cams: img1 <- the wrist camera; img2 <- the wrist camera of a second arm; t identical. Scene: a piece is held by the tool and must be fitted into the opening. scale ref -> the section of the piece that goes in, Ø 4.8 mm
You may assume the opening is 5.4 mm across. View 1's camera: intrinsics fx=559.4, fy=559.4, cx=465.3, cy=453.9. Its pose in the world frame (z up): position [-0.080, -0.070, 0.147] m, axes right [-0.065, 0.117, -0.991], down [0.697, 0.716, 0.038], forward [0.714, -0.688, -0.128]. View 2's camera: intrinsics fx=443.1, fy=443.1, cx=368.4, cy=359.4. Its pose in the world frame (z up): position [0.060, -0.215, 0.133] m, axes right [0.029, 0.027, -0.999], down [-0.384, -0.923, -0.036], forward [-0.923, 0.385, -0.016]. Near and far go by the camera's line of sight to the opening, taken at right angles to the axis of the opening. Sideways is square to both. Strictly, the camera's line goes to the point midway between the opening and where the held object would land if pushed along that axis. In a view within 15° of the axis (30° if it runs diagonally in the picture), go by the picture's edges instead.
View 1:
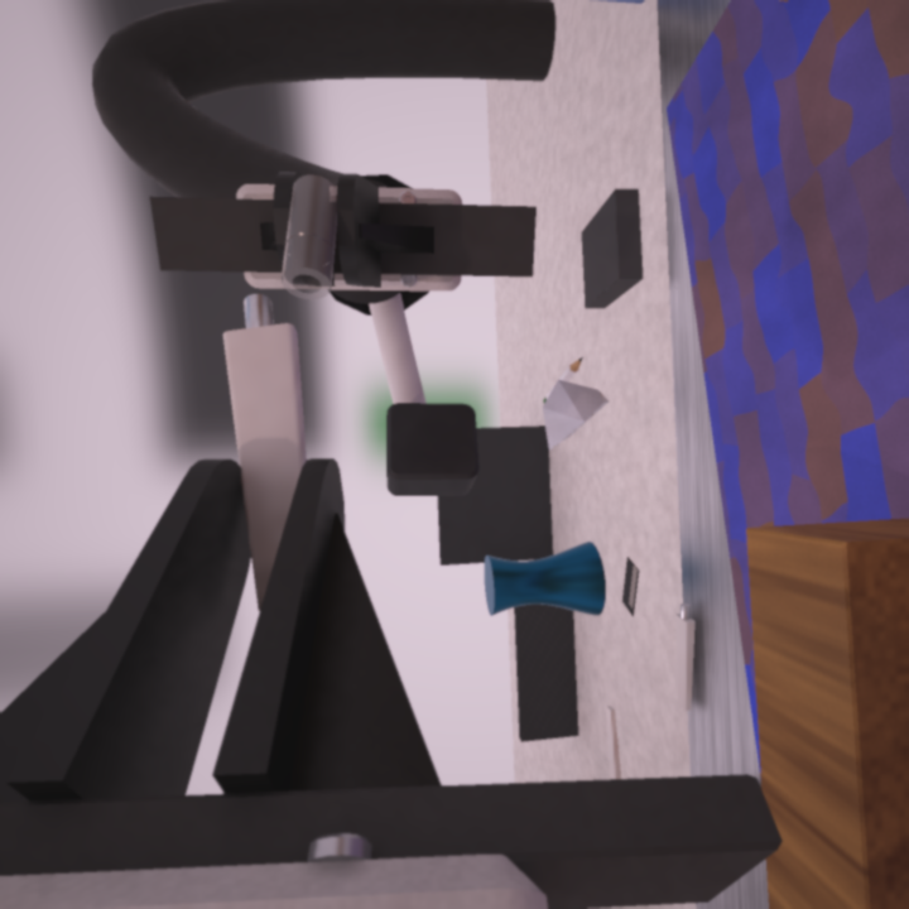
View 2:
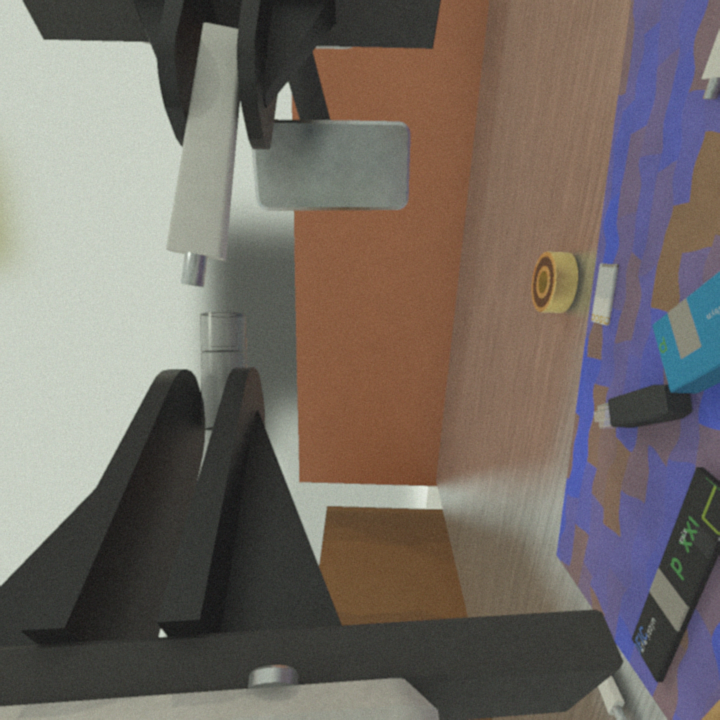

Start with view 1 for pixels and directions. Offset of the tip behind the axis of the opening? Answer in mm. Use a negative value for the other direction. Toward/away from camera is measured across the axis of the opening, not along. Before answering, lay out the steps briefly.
View 1: tip at (257, 301), opening at (306, 284)
View 2: tip at (192, 285), opening at (223, 314)
Let g be the gap along the axis, d the offset away from view 1's camera, and s the offset to the right in view 1
s ≈ -8.1 mm
In view 1 it looks 4.6 mm out along the axis: 0.78 g + 0.62 d + 0.03 s = 4.6
In view 2 it looks 6.3 mm out along the axis: 0.99 g + 0.11 d + 0.07 s = 6.3
Solving: g = 7.1 mm, d = -1.1 mm
Answer: -1.1

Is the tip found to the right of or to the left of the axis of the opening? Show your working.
Tip at (257, 301), opening at (306, 284)
Gap along the axis ≈ 7.0 mm
Pushed straight in, it lands at (262, 270)
Its miss has a component of 45.9 px to the left
Scale that way ≈ 5.65 px/mm
Offset = 45.9 / 5.65 = 8.1 mm
Answer: left

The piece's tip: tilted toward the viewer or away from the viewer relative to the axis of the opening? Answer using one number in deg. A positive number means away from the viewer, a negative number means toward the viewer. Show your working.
If it were straight, the piece would be seen about 54° from end-on
It's seen about 56° from end-on
Its back end leans 56 - 54 = 2° away from the viewer, so its tip points toward the viewer
Answer: -2

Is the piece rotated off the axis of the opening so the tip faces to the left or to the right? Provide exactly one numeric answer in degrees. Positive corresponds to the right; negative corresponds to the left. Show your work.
Tip at (257, 301)
30 mm back along its center line: (273, 457)
If it were straight, that would be at (235, 454)
The difference has a component of 38.1 px to the right
At about 6.56 px/mm, that's 38.1 / 6.56 = 5.8 mm
Its back end leans asin(5.8 / 30) = 11° that way, so its tip points to the left
Answer: -11
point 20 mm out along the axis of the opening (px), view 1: (297, 374)
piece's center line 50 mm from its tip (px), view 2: (222, 51)
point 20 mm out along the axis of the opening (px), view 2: (221, 221)
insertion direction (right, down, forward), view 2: [0.03, 1.00, -0.02]
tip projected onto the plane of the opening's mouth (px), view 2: (193, 317)
